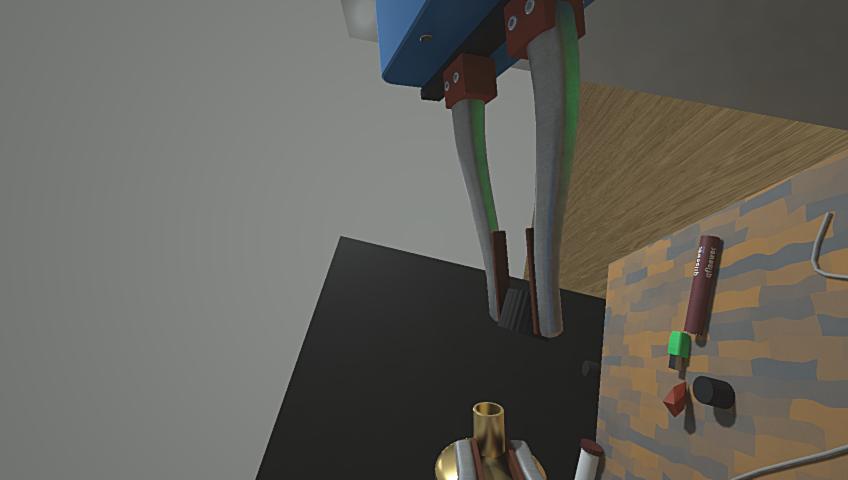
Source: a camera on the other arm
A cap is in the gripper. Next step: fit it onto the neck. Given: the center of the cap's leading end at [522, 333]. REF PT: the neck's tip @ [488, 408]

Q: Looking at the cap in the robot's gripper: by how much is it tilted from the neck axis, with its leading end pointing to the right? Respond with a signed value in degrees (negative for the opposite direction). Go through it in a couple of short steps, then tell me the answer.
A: Leading end at [522, 333]
10 mm back along its center line: [529, 308]
If it were straight, that would be at [522, 307]
The difference has a component of 7.5 px to the right
At about 2.71 px/mm, that's 7.5 / 2.71 = 2.8 mm
Its back end leans asin(2.8 / 10) = 16° that way, so its leading end points to the left
Answer: -16
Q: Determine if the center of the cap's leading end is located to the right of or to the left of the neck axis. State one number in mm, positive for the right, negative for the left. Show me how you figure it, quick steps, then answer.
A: Leading end at [522, 333], neck at [488, 408]
Gap along the axis ≈ 32.7 mm
Pushed straight on, it lands at [524, 420]
Its miss has a component of 35.6 px to the right
Scale that way ≈ 2.63 px/mm
Offset = 35.6 / 2.63 = 13.5 mm
Answer: 13.5
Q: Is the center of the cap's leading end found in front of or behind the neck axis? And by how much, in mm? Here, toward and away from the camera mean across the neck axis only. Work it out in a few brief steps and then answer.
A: Leading end at [522, 333], neck at [488, 408]
Gap along the axis ≈ 32.7 mm
Pushed straight on, it lands at [524, 420]
Its miss has a component of 8.5 px toward the viewer
Scale that way ≈ 1.23 px/mm
Offset = 8.5 / 1.23 = 6.9 mm
Answer: in front, 6.9 mm
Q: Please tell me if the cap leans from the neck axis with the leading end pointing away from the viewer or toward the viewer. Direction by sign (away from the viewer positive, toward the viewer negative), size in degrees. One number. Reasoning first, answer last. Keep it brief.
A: Leading end at [522, 333]
10 mm back along its center line: [529, 308]
If it were straight, that would be at [522, 307]
The difference has a component of 1.0 px away from the viewer
At about 0.47 px/mm, that's 1.0 / 0.47 = 2.1 mm
Its back end leans asin(2.1 / 10) = 12° that way, so its leading end points toward the viewer
Answer: -12
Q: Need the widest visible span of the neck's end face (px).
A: 31 px
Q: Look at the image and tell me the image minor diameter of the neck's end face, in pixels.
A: 14 px
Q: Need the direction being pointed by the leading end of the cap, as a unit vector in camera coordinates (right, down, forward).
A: [-0.31, 0.93, -0.17]
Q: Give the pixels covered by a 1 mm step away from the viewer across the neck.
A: 1.1
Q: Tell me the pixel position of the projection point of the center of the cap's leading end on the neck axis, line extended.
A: [487, 328]
